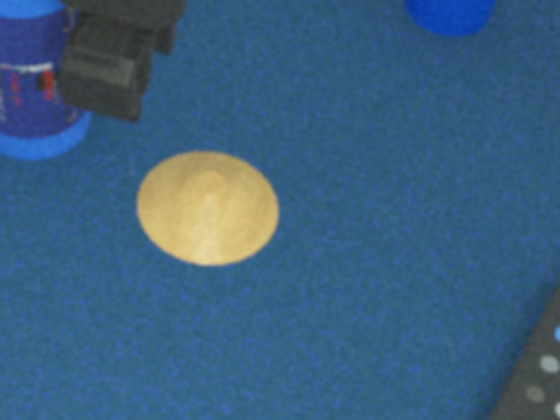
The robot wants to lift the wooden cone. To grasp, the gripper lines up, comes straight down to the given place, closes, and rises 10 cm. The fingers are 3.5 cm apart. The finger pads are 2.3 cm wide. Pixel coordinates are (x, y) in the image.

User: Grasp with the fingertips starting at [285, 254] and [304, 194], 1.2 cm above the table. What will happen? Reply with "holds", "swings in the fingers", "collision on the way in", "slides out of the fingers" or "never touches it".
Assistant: never touches it
